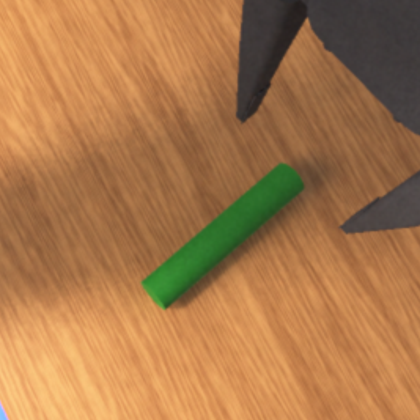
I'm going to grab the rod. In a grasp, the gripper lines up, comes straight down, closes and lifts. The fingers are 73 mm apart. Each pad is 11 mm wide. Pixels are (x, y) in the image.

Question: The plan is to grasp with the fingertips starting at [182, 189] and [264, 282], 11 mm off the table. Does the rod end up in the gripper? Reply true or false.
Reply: true
